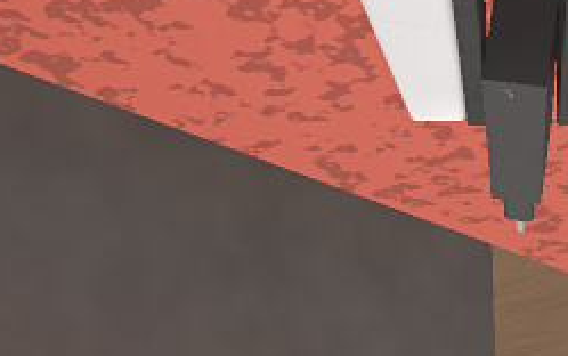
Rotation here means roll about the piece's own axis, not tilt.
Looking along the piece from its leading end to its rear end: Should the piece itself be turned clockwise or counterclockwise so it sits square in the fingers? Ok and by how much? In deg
clockwise, 7.5 deg

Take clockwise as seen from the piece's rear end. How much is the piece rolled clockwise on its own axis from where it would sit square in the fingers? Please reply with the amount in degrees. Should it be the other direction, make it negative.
7.5
